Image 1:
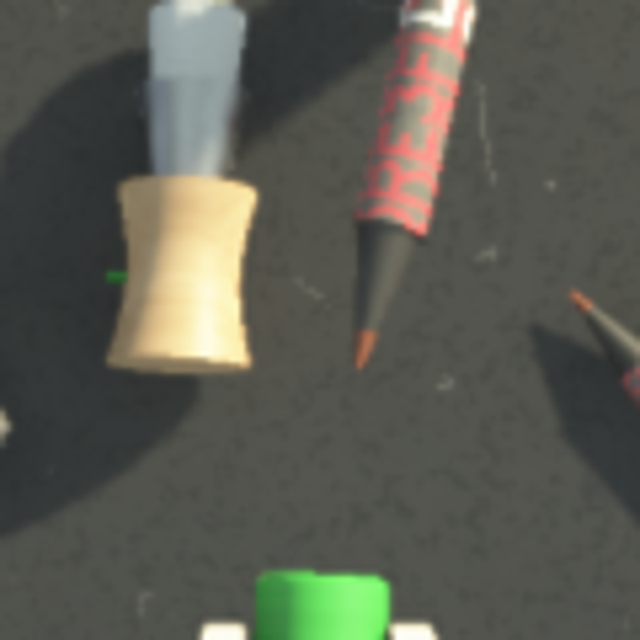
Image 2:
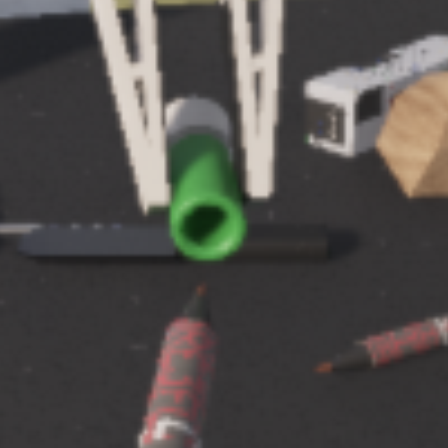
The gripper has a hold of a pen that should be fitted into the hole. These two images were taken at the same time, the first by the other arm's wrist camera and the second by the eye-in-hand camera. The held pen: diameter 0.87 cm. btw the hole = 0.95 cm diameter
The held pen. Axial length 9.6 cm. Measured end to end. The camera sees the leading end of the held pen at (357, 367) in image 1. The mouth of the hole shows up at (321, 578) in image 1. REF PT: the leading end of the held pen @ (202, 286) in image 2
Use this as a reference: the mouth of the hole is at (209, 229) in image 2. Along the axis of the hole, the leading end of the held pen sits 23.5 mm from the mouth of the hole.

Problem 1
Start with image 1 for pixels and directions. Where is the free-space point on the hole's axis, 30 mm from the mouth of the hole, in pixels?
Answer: (332, 313)

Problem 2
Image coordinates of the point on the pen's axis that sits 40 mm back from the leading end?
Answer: (426, 60)

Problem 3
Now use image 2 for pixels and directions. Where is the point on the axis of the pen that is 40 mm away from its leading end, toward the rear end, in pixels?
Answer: (173, 429)

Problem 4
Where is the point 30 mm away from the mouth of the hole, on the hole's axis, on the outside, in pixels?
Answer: (223, 312)

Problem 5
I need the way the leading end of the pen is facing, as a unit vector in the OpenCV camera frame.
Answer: [0.19, -0.40, 0.90]

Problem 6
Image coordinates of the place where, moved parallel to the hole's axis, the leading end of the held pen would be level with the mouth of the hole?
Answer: (193, 223)

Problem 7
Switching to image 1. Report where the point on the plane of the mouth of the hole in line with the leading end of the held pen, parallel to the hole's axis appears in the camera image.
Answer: (350, 579)

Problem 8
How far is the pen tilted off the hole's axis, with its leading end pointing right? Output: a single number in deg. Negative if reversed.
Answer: -10.7

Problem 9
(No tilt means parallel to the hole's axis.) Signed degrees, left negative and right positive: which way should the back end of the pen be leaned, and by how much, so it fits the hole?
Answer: -10.7°

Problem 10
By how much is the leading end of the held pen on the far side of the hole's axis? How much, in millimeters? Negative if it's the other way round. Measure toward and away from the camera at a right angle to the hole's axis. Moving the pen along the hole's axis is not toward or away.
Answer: -1

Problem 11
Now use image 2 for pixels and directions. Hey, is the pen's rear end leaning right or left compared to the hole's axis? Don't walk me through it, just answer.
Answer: left

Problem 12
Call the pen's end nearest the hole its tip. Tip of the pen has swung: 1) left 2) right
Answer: 2
